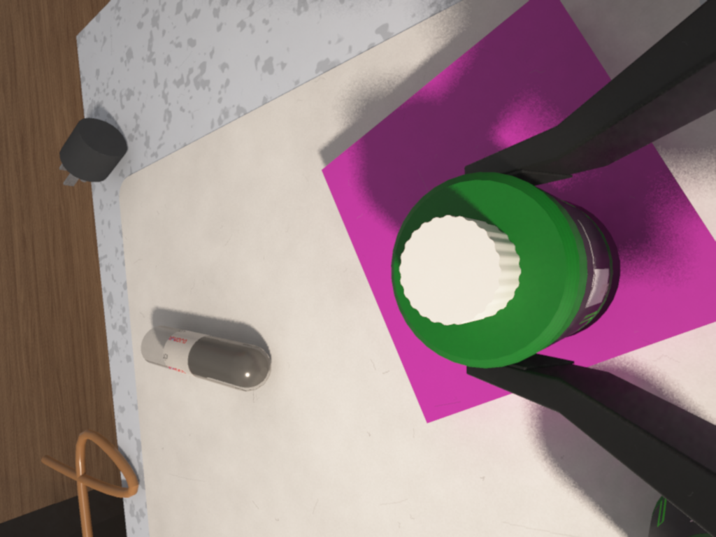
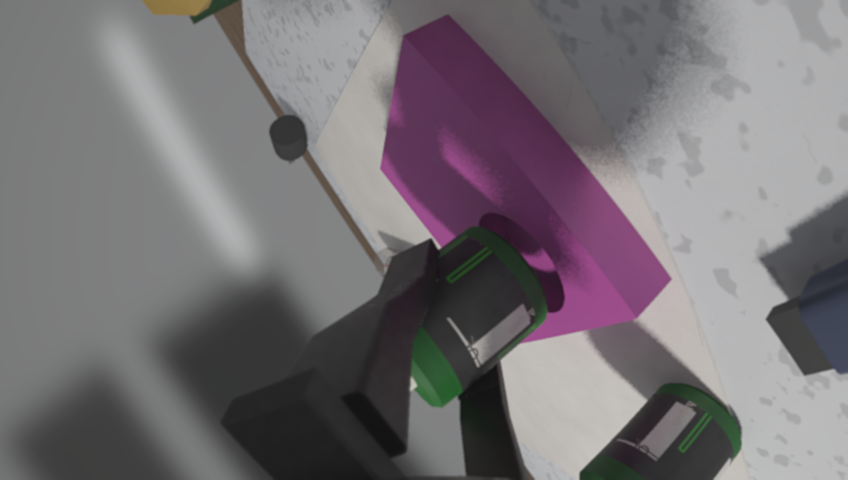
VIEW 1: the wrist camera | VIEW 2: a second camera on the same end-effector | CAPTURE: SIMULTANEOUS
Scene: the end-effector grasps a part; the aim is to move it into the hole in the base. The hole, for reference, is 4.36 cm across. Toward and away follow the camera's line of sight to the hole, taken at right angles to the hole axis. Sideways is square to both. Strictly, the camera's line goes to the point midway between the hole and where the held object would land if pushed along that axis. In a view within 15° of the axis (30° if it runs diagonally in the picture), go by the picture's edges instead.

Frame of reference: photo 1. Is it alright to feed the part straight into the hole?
Yes. It's lined up and straight, so guide it straight in.
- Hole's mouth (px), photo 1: [540, 269]
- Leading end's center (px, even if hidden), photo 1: [533, 269]
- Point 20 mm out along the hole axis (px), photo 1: [520, 269]
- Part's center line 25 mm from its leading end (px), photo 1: [506, 269]
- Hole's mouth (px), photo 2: [519, 264]
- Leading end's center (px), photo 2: [507, 273]
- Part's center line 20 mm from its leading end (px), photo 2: [464, 308]
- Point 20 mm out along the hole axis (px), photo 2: [477, 298]
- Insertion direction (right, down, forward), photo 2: [0.78, -0.55, 0.28]
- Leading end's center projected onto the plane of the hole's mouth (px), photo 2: [518, 264]
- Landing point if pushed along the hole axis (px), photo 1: [538, 269]
